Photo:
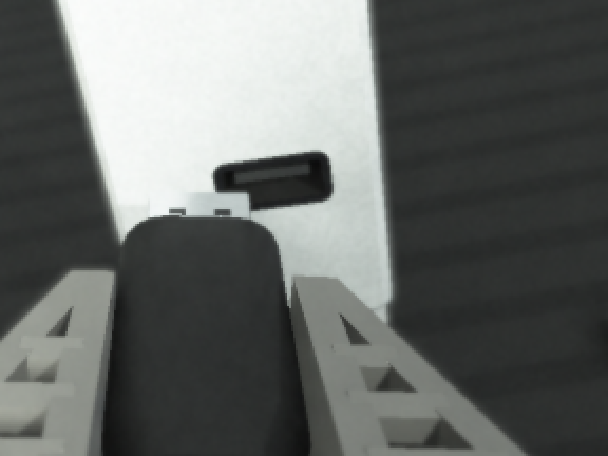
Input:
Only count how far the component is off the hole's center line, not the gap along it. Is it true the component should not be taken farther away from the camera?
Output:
No

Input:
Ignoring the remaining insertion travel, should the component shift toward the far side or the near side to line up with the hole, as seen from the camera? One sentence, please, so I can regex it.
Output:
It should shift toward the far side.

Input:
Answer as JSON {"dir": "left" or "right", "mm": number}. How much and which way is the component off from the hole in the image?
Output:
{"dir": "left", "mm": 9}

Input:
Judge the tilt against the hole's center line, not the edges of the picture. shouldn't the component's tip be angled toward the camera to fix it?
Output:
yes

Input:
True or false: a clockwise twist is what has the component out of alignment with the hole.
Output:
True

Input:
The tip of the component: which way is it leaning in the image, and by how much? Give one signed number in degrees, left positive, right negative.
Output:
3°
